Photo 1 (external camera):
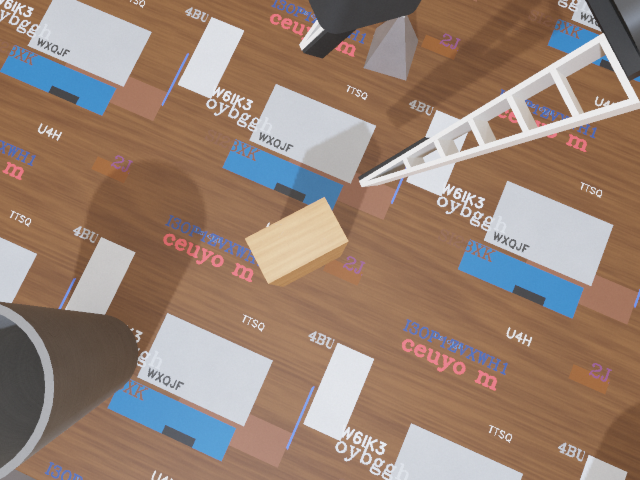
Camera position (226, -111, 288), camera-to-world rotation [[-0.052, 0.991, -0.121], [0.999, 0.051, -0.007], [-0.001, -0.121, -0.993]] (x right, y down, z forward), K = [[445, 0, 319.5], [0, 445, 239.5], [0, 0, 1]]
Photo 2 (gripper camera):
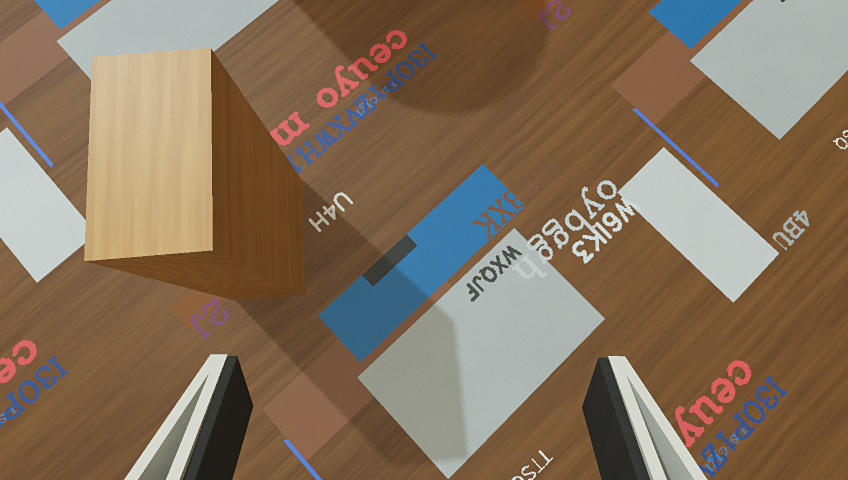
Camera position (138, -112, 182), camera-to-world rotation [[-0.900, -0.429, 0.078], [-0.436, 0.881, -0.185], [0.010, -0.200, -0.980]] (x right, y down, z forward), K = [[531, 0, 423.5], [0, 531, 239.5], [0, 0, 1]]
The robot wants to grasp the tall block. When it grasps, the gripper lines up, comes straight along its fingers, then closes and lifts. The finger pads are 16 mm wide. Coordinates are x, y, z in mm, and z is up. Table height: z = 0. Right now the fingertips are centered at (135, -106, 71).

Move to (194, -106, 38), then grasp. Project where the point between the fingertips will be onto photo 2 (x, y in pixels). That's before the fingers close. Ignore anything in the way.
(222, 279)

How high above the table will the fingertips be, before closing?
38 mm

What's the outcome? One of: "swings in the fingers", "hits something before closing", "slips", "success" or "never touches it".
success

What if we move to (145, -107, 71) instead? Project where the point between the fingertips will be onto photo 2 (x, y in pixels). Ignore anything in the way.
(375, 359)

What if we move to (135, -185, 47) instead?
(543, 109)
